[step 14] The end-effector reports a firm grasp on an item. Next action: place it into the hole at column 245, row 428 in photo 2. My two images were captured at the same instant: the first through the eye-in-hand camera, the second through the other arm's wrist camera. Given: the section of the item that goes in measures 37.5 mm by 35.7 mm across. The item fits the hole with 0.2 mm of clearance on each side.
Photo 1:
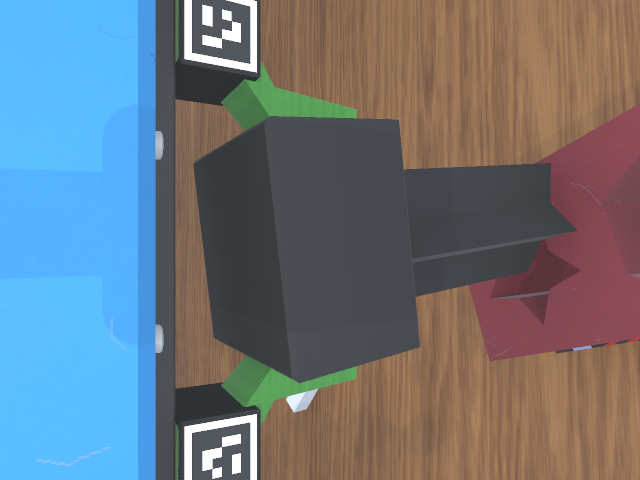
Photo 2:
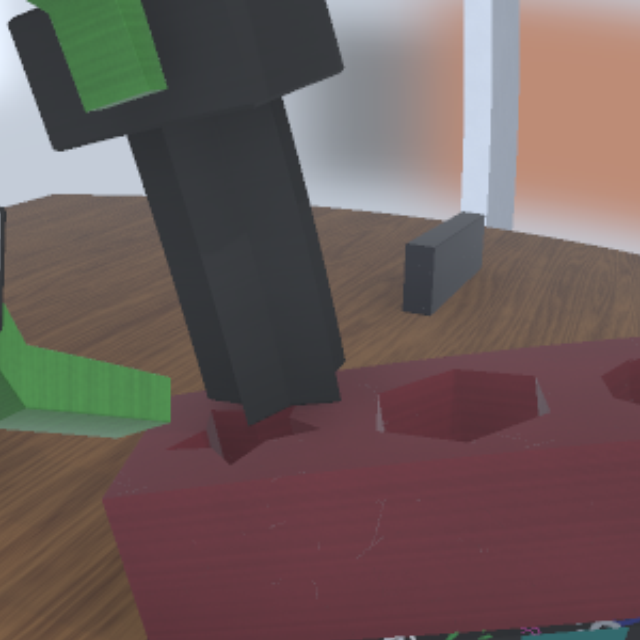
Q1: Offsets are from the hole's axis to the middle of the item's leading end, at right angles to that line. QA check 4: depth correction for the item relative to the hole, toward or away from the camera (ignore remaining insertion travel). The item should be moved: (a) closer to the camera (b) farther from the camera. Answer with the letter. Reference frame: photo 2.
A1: a
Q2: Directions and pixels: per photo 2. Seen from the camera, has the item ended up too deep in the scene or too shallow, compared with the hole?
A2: Too deep
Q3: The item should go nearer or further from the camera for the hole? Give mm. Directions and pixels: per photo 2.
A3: Nearer, 15 mm.
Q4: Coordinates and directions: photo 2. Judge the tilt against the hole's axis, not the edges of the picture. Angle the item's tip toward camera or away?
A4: toward
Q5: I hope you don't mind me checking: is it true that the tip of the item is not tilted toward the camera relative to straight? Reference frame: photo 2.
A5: Yes
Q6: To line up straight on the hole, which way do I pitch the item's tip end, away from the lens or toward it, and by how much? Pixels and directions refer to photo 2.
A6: Toward the lens, 5°
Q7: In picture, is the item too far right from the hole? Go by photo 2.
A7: Yes
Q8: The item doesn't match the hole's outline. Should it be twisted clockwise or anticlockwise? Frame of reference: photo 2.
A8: anticlockwise
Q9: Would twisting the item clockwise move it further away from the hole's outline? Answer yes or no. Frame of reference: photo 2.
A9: Yes
